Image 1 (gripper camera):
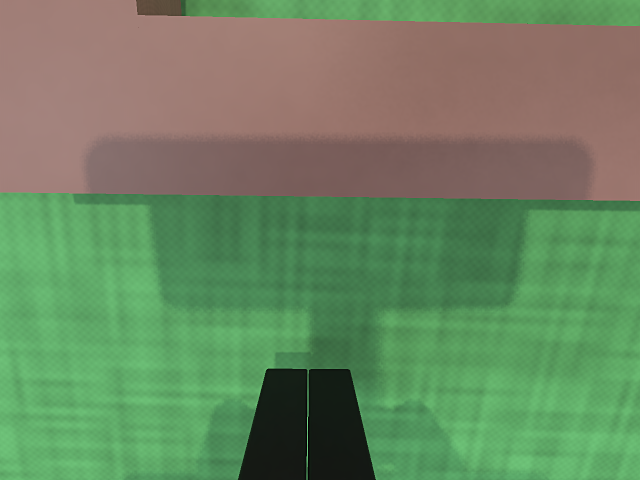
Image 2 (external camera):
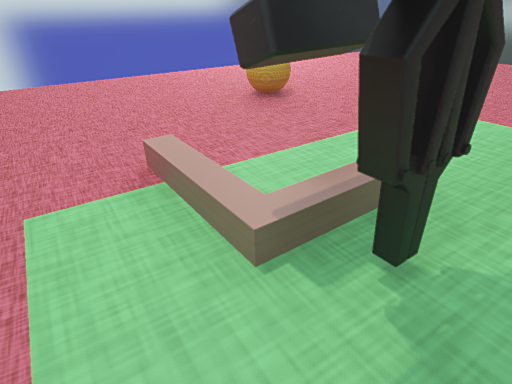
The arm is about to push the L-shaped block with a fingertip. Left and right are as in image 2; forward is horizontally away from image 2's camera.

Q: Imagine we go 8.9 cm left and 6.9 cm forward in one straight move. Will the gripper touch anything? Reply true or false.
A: true
